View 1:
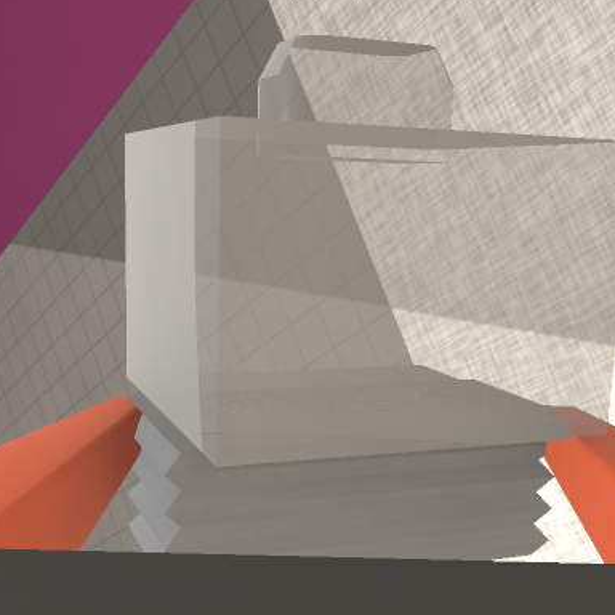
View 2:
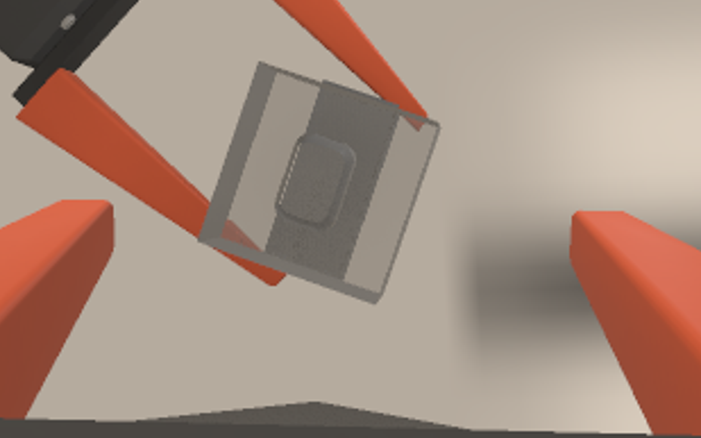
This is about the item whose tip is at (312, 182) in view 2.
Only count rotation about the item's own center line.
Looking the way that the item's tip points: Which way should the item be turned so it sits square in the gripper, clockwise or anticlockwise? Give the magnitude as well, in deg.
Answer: 23.3° anticlockwise
